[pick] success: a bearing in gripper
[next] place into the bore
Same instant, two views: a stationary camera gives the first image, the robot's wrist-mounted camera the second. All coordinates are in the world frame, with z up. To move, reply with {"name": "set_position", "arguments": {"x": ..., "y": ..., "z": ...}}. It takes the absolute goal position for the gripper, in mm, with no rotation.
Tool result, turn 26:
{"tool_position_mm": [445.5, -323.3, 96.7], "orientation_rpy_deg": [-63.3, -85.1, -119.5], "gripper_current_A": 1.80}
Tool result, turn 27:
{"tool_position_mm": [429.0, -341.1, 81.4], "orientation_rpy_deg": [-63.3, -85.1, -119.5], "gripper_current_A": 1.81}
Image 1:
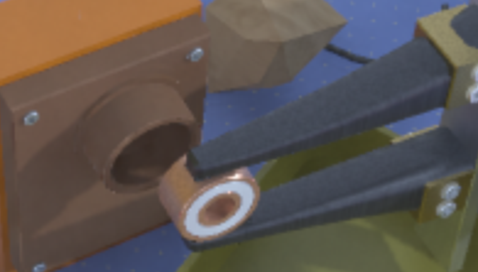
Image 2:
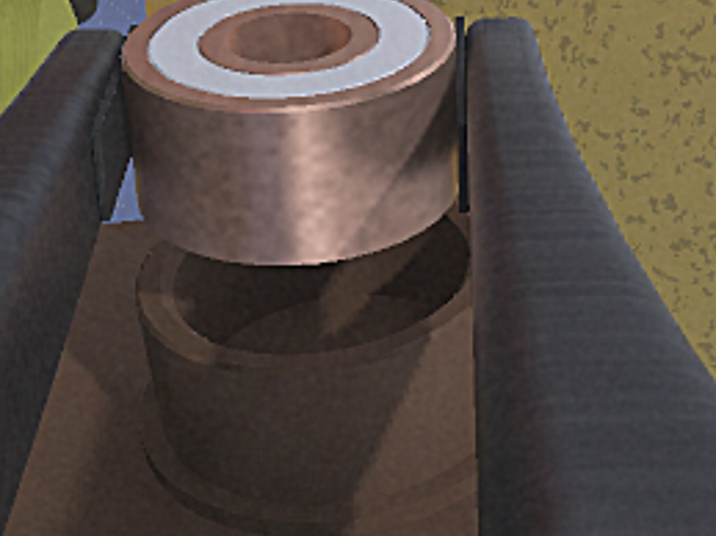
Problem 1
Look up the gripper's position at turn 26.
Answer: [445.5, -323.3, 96.7]
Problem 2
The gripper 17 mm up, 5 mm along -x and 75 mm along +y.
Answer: {"name": "set_position", "arguments": {"x": 424.0, "y": -266.1, "z": 98.4}}
